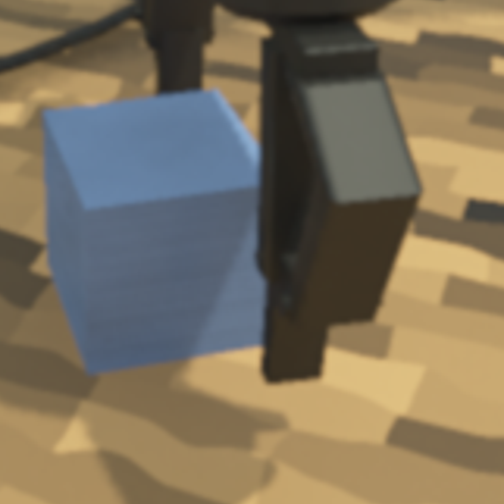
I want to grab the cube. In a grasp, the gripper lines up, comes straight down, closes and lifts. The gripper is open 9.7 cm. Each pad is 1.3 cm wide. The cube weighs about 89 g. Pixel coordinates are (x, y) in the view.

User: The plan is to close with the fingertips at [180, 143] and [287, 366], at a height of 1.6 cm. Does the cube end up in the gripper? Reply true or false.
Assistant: true
